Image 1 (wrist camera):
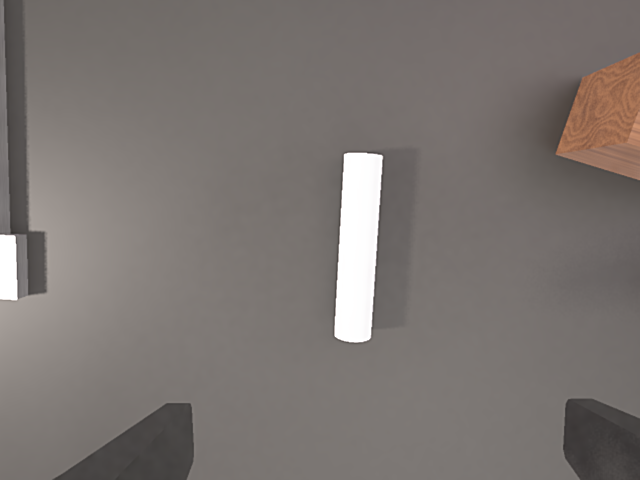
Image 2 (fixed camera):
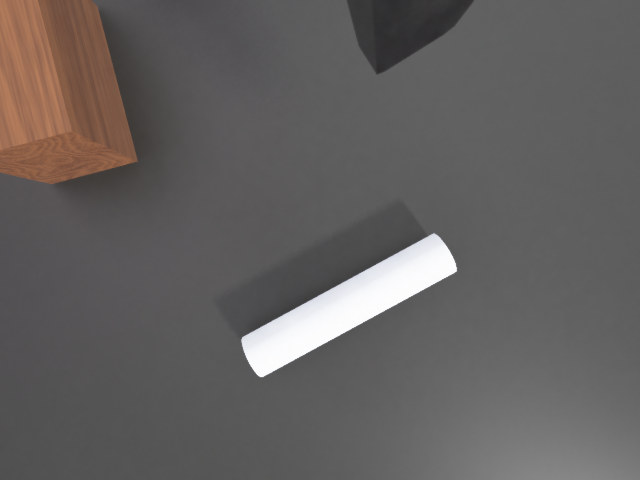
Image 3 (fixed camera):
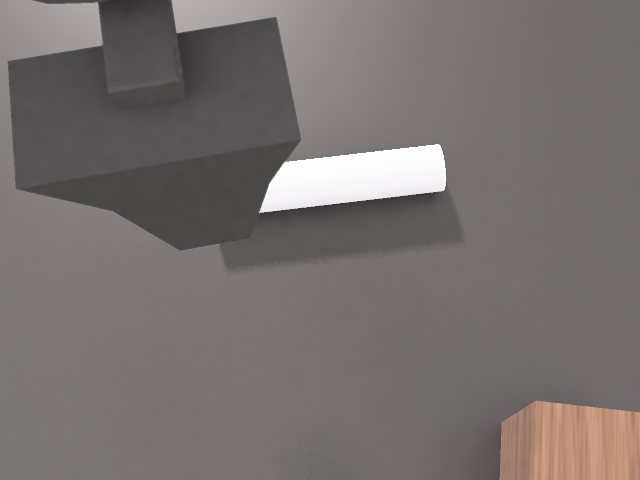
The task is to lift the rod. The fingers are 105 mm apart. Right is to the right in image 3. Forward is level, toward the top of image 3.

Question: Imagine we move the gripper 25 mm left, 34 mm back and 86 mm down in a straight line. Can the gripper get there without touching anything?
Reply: Yes.
